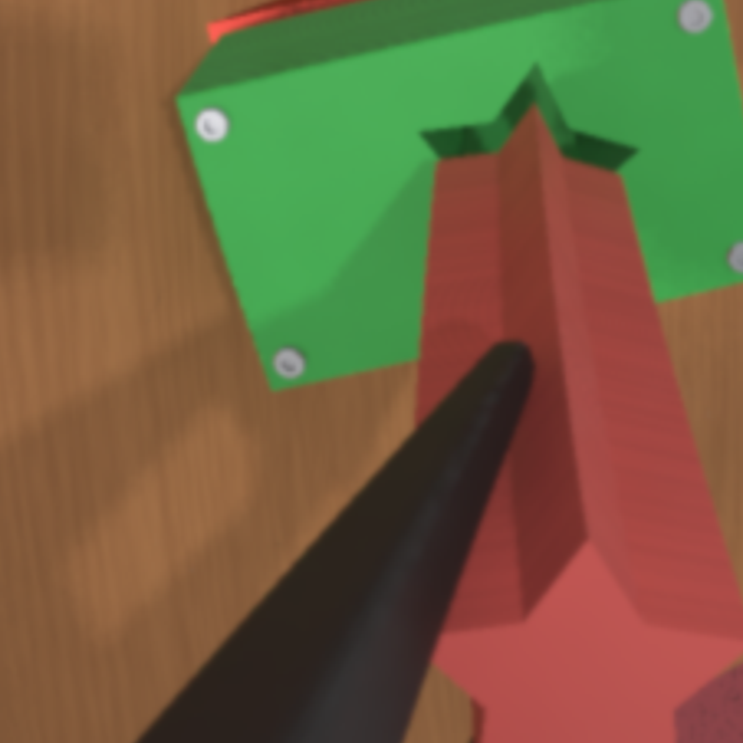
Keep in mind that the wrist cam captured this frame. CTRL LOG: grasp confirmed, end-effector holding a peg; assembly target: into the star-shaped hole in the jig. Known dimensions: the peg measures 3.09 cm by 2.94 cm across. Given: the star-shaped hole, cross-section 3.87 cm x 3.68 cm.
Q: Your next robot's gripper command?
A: It's lined up and straight, so slide it straight in.
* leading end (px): (526, 196)
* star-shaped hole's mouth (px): (526, 175)
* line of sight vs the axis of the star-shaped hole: 20°
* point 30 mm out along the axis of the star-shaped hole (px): (531, 242)
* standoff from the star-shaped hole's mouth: 9.9 mm
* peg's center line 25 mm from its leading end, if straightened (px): (531, 256)
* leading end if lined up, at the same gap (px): (527, 196)
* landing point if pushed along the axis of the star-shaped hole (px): (525, 176)
